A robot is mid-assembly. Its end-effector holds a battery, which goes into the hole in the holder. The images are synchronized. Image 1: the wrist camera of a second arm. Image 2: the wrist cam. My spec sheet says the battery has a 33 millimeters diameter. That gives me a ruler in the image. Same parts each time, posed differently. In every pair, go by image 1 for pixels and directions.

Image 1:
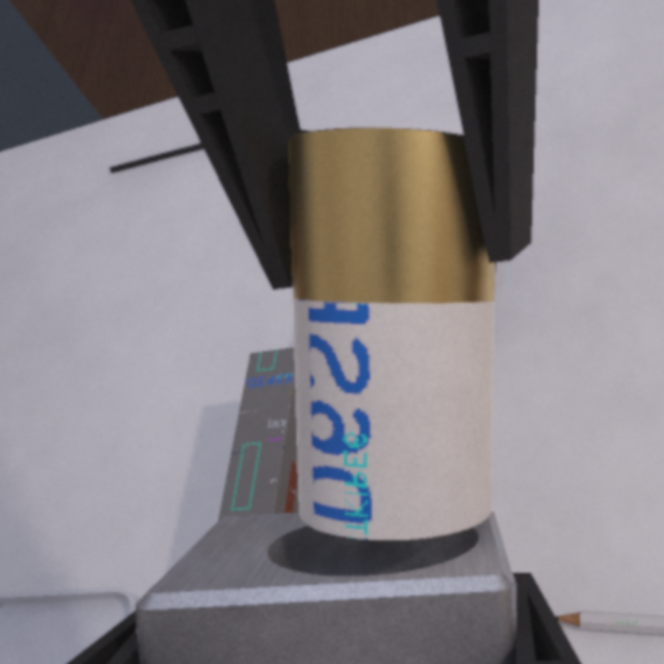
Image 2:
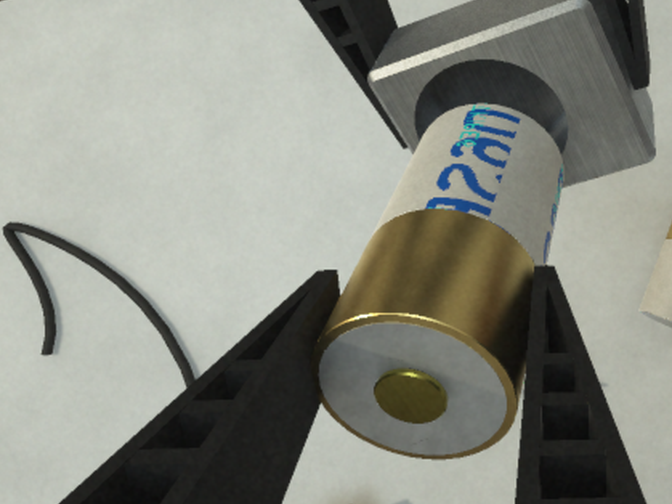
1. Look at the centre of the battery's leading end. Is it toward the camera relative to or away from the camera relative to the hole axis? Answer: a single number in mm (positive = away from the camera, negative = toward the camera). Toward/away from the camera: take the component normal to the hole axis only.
+7.6
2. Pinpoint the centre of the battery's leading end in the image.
(397, 509)
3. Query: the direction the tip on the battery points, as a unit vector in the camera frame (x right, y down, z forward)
[-0.01, 0.99, 0.17]
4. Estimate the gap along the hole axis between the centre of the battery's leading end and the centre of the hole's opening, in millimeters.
3.0 mm

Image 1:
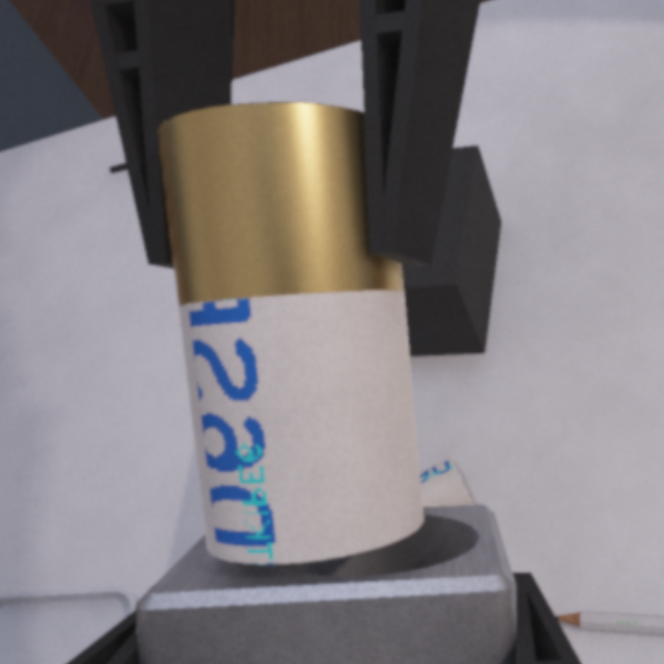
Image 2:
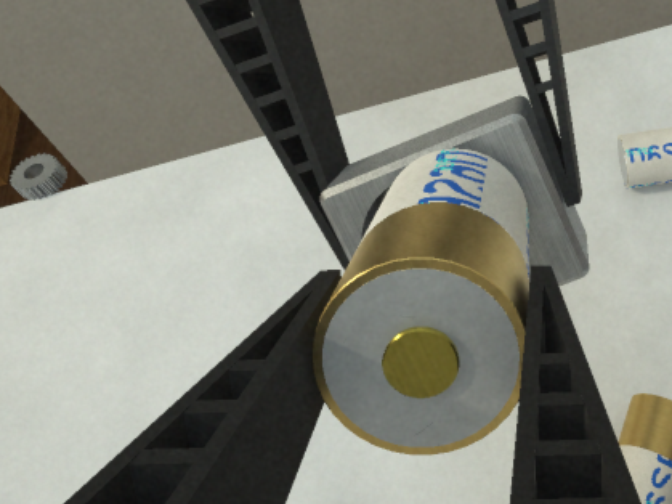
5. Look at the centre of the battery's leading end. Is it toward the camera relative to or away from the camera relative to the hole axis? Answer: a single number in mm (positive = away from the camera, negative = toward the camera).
-3.6
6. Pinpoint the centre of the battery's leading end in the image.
(318, 532)
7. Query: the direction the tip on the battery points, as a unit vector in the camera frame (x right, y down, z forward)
[0.07, 0.99, 0.11]
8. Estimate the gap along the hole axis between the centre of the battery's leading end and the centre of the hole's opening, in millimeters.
3.2 mm

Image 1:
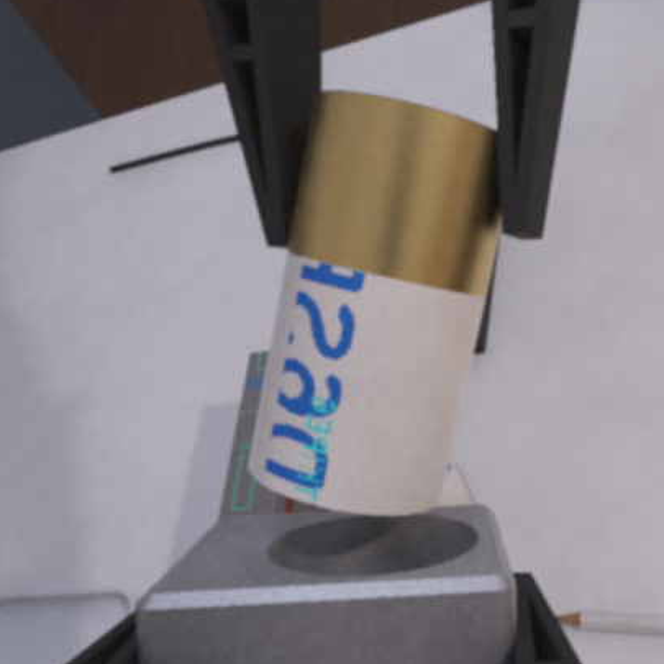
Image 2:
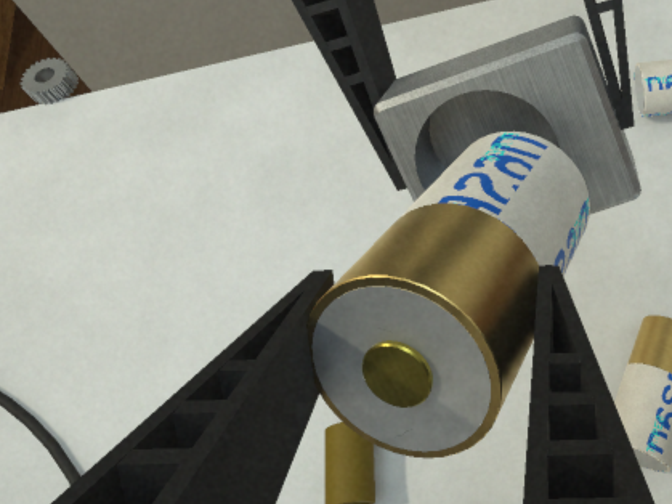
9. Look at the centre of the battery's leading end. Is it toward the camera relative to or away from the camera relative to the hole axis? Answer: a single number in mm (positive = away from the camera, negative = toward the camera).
+8.9
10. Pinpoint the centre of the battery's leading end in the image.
(346, 481)
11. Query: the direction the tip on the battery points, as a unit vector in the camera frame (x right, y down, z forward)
[-0.22, 0.96, 0.16]
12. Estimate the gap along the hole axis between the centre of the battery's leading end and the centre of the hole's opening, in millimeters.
8.2 mm

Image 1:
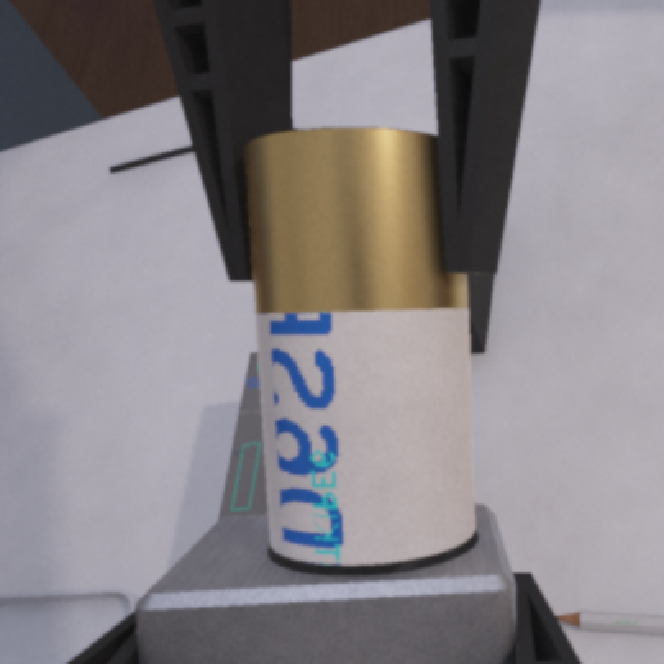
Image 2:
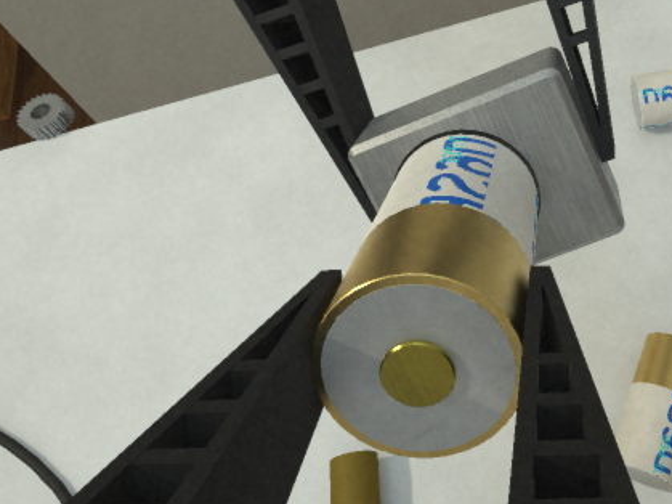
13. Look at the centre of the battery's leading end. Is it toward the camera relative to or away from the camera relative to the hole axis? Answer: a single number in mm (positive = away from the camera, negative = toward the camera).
0.0
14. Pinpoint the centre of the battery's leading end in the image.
(374, 533)
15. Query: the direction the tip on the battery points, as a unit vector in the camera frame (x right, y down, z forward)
[0.03, 0.99, 0.12]
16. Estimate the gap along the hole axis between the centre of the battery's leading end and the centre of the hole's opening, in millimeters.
1.2 mm

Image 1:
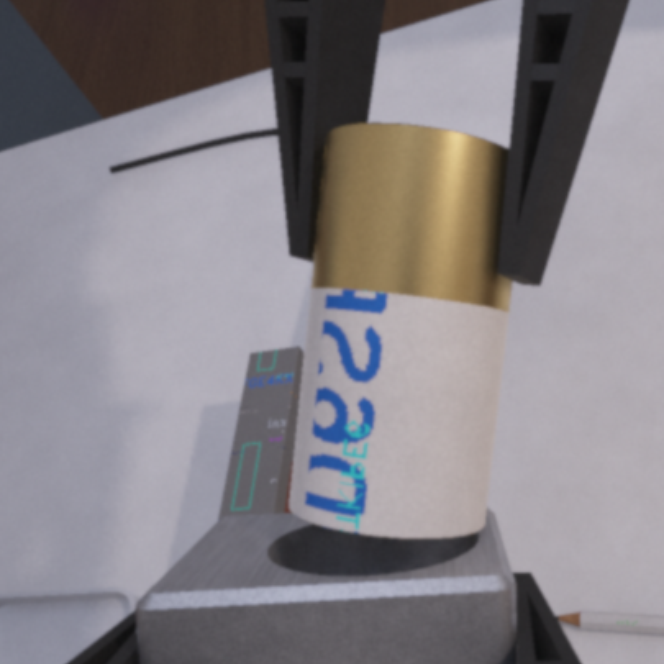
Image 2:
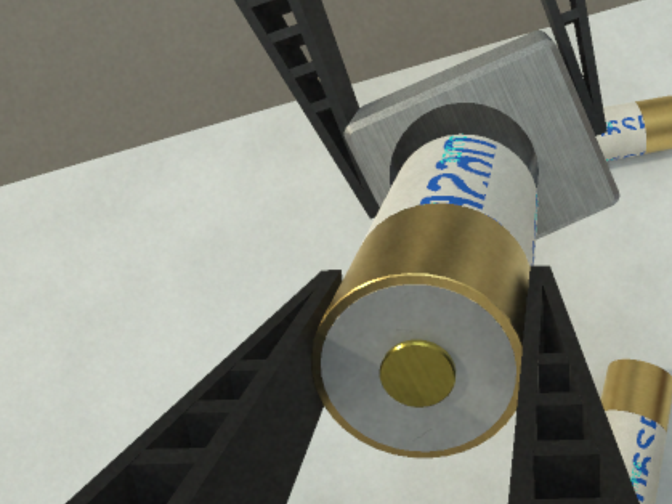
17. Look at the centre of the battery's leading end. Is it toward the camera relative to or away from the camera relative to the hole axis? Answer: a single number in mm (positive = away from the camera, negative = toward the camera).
+4.9
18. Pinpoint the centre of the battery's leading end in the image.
(388, 515)
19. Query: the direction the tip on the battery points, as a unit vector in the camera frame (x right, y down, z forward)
[-0.11, 0.99, 0.06]
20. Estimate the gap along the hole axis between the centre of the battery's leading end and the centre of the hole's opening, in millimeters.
2.8 mm
